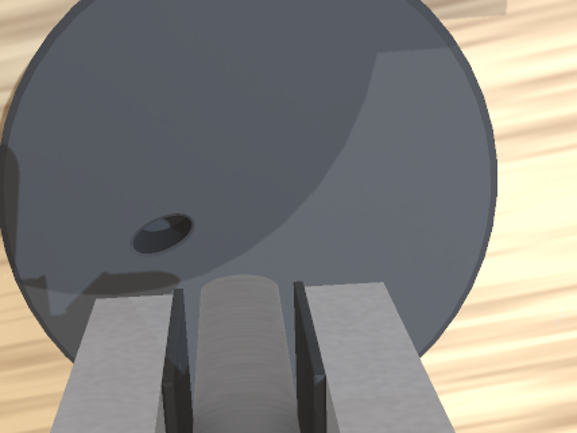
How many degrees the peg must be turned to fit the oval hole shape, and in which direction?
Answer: 22° counterclockwise
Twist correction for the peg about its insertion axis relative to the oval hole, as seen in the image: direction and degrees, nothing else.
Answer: counterclockwise 22°
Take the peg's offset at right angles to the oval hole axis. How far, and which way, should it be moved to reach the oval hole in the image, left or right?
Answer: 12.0 mm left
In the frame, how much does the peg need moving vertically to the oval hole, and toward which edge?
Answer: 5.7 mm, toward the bottom edge
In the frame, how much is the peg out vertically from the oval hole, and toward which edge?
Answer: 5.7 mm, toward the top edge
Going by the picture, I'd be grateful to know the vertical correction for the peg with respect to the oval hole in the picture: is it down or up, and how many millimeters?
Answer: Down, 5.7 mm
